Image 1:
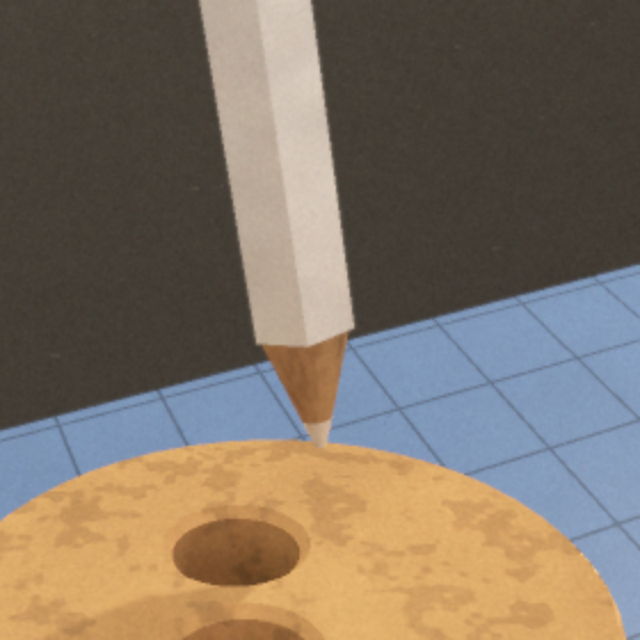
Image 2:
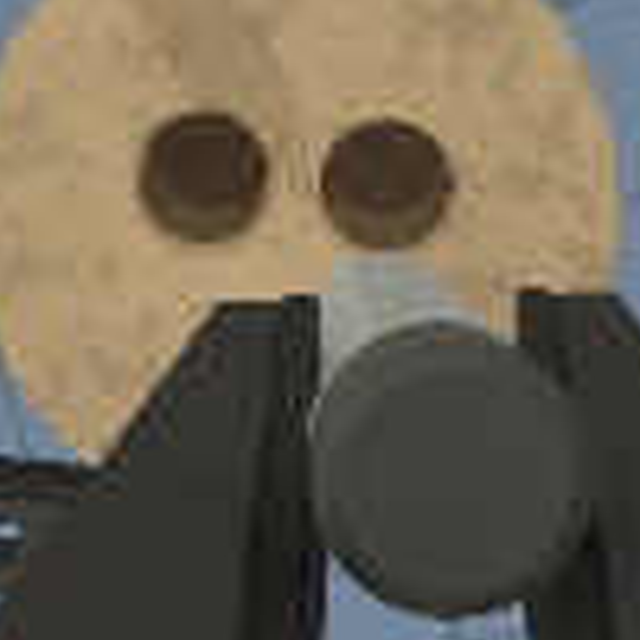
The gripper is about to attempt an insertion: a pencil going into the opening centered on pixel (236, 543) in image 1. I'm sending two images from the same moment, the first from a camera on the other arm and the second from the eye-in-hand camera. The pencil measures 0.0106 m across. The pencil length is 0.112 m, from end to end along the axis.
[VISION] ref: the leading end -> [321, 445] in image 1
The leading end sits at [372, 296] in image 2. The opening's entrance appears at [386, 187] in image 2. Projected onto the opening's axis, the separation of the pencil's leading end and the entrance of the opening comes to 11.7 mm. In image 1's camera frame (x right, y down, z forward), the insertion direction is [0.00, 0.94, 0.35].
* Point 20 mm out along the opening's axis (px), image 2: [393, 223]
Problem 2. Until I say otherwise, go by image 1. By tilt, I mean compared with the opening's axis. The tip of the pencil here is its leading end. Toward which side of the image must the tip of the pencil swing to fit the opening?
Left
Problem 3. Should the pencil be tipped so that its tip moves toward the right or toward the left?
Its tip should move toward the left.
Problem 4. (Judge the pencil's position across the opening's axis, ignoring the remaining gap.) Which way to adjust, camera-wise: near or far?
Far.
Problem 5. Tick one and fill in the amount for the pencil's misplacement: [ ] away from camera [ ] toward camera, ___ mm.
Toward camera, 0.7 mm
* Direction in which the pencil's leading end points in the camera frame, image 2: [-0.03, 0.06, 1.00]
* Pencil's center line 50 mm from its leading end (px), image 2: [392, 342]
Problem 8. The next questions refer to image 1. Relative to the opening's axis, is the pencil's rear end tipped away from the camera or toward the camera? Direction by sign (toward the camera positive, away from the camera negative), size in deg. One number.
1
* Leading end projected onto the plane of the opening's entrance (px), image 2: [369, 271]
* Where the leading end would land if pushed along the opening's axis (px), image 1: [319, 547]
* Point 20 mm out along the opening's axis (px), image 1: [234, 365]
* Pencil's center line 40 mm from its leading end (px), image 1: [260, 40]
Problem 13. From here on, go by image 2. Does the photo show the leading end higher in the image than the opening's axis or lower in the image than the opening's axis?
Lower
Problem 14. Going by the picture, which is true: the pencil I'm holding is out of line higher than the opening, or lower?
lower
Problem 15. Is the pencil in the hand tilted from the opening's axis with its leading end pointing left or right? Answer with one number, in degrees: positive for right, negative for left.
0
